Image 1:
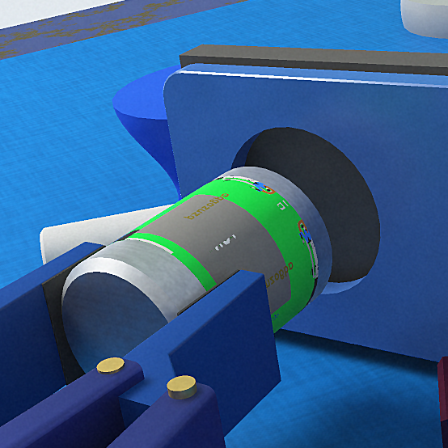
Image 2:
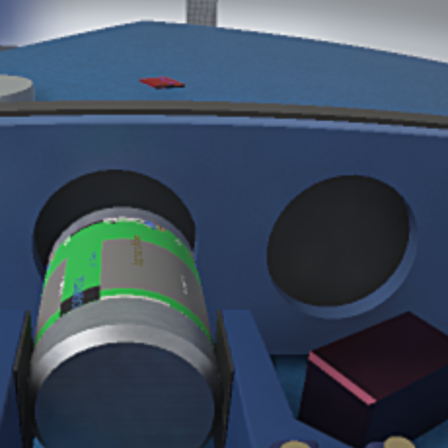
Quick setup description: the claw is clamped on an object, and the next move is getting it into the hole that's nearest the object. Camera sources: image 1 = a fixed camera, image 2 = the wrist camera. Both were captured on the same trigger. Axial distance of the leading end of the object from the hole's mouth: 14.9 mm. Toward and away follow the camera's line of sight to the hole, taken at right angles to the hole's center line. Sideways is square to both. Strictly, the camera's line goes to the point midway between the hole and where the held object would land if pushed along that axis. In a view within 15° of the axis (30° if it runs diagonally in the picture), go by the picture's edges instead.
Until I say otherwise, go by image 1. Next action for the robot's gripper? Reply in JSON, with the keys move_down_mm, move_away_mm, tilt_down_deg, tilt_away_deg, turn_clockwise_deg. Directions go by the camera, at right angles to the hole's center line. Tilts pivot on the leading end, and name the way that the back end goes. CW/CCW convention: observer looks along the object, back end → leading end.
{"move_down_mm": -0.2, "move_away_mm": 2.1, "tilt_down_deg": 0, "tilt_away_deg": 1, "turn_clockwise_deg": 0}
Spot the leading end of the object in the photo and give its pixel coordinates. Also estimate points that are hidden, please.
(270, 235)
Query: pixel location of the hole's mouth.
(301, 212)
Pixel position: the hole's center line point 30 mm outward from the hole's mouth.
(225, 266)
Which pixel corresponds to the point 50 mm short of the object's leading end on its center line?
(126, 339)
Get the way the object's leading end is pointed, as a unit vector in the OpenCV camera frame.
[0.58, -0.40, 0.71]
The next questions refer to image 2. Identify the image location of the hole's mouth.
(114, 248)
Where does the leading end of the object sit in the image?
(121, 272)
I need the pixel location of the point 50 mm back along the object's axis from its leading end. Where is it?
(124, 409)
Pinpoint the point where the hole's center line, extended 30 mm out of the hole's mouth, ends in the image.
(113, 309)
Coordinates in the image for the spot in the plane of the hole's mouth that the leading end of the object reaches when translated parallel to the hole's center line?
(122, 244)
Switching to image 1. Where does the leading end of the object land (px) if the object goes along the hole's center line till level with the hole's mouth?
(307, 209)
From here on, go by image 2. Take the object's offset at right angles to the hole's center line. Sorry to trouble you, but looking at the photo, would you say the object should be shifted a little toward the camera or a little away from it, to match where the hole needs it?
away
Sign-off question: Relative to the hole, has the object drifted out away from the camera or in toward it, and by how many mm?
In toward the camera, 1.1 mm
